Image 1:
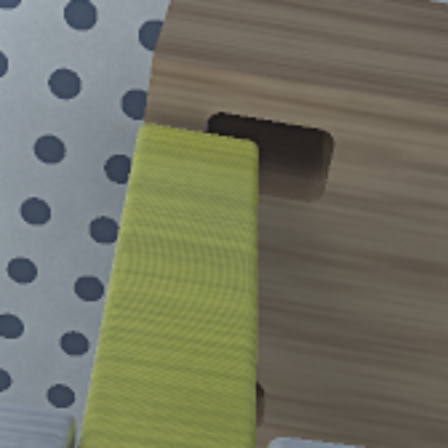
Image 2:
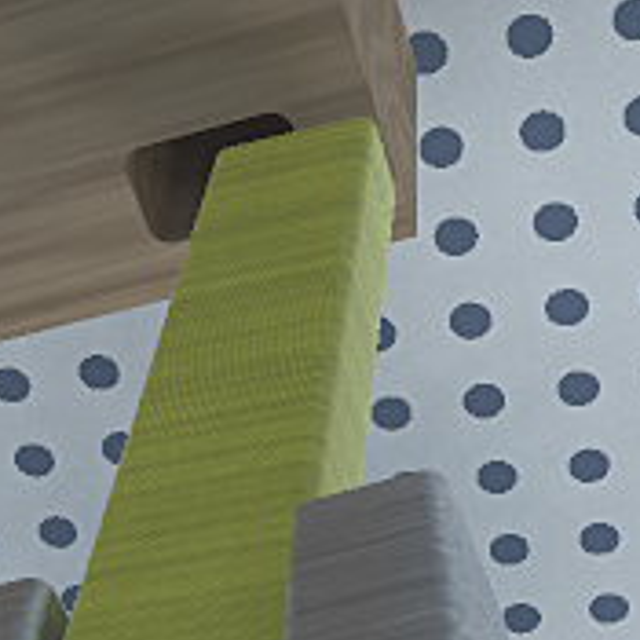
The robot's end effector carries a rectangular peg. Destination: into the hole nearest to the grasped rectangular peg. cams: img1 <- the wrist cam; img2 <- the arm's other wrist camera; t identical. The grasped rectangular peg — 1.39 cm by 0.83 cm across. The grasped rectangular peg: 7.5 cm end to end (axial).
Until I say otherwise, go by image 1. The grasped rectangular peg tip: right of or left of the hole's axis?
left
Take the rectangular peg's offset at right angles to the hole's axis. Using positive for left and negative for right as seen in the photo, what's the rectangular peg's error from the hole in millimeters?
+8.1 mm
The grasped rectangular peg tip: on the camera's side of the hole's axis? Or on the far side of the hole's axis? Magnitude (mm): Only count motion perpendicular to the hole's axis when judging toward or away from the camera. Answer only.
0.0 mm
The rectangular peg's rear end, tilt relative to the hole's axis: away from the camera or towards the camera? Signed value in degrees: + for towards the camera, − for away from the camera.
-1
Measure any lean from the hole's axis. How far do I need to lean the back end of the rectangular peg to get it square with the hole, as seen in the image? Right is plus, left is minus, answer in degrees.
-2°
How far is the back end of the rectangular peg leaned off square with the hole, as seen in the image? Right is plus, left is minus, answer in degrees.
2°
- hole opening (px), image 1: (265, 158)
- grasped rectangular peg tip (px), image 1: (194, 164)
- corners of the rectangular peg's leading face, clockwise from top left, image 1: (139, 121), (260, 142), (247, 206), (129, 186)
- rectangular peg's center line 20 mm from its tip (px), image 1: (185, 251)
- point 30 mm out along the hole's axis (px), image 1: (254, 286)
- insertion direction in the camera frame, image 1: [0.07, -0.51, 0.86]
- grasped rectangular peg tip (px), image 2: (305, 177)
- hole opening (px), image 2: (219, 179)
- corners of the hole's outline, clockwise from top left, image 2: (118, 153), (286, 107), (319, 205), (156, 248)
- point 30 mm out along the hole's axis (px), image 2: (181, 361)
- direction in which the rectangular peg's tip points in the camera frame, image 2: [0.11, -0.52, 0.85]
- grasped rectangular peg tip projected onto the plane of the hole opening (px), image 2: (308, 153)
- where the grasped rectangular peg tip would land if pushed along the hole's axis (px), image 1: (197, 148)
